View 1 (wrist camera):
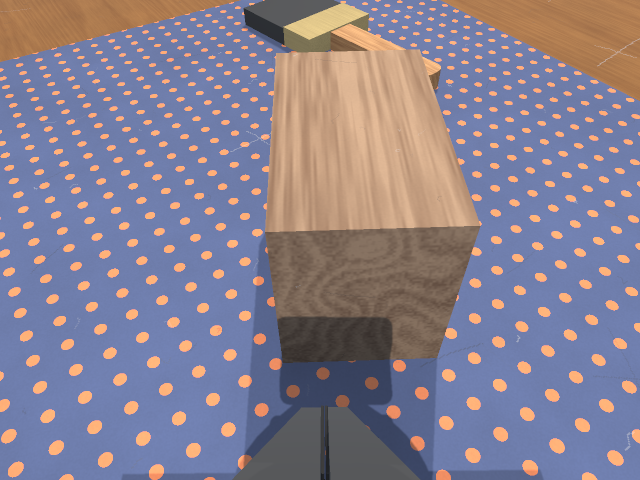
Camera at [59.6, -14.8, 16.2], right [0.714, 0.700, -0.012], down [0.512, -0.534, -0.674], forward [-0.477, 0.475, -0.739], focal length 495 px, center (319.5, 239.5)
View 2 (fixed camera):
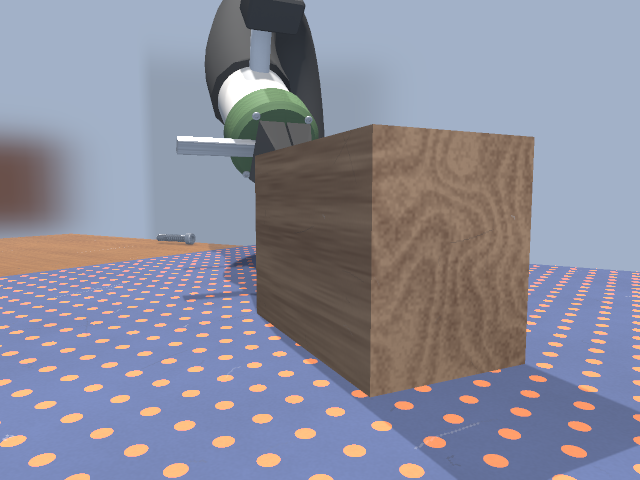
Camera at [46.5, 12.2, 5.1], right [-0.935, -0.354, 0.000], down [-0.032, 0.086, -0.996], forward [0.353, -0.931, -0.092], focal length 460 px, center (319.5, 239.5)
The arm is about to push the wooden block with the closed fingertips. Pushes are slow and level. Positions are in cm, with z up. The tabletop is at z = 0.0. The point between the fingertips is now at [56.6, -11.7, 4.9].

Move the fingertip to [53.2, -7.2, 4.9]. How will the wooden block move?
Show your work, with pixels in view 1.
The push goes from [324, 433] to [347, 248].
In view 1, it goes mostly up.
The center of mass is at [353, 200]. Projected to the push's height, it's at [355, 169].
The push's line passes through the center of mass.
Pushing up, through the center of mass, slides it with almost no turn.
Answer: It slides along with almost no turn.

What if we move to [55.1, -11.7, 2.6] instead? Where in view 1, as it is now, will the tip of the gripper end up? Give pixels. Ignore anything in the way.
[286, 428]

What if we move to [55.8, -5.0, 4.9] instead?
[463, 253]
